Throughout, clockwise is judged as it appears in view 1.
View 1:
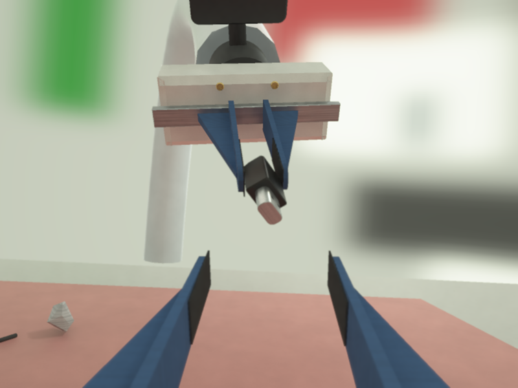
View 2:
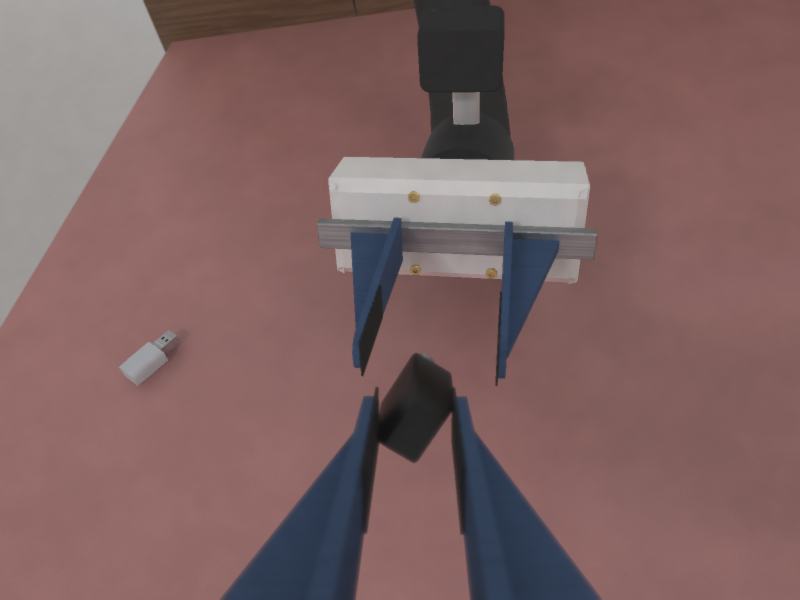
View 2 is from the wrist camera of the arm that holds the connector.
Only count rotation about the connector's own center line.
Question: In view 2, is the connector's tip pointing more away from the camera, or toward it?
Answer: away

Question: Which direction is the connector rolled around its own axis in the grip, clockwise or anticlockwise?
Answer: anticlockwise
